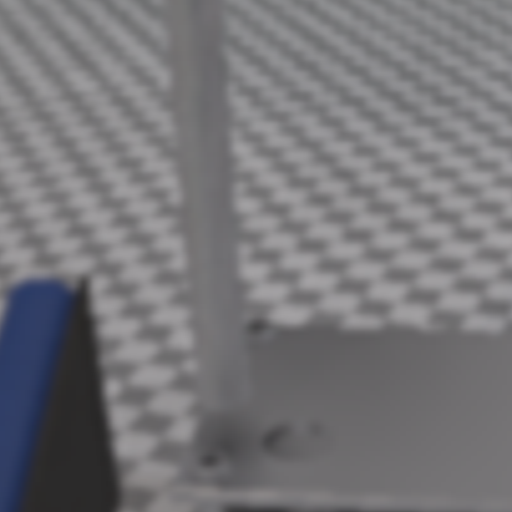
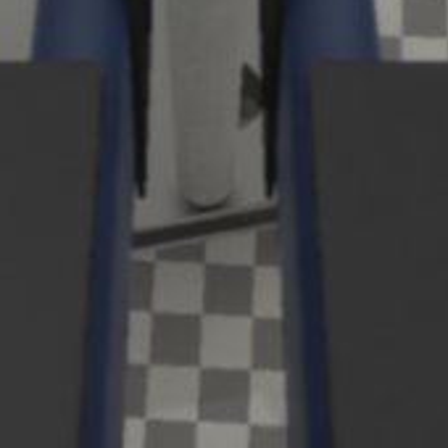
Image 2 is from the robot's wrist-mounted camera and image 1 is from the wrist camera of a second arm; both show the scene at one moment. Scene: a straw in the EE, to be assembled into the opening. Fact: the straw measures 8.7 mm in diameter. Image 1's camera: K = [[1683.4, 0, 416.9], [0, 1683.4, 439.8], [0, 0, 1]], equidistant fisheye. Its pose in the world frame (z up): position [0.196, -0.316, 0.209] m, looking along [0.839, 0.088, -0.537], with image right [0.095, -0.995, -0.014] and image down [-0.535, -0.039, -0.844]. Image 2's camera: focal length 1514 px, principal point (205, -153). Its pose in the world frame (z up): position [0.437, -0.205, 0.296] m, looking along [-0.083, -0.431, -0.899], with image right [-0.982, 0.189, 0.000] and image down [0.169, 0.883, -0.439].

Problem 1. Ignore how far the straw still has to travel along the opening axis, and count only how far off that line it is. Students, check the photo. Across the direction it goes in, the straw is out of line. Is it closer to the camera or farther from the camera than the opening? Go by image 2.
Closer

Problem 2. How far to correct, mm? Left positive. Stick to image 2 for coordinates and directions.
-3.0 mm

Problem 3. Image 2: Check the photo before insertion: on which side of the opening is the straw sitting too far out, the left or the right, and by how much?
The left, 3.0 mm
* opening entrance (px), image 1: (299, 441)
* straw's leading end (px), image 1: (224, 397)
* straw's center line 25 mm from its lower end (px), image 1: (212, 260)
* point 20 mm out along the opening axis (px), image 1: (292, 332)
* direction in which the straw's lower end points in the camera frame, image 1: [0.01, 0.84, 0.54]
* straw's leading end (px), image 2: (205, 176)
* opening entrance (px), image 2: (226, 94)
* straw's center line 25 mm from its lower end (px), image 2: (205, 132)
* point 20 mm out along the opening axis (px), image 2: (228, 54)
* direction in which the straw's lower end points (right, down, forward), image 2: [0.00, 0.44, 0.90]
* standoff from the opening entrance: 4.1 mm
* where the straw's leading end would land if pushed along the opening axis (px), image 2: (205, 183)
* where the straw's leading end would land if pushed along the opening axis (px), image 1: (225, 418)

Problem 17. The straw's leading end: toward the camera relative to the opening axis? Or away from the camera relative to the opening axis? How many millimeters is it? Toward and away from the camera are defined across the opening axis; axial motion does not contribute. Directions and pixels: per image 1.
8.6 mm away

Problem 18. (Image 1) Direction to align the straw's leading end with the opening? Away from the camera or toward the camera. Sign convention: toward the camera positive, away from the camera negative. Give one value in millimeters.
8.6
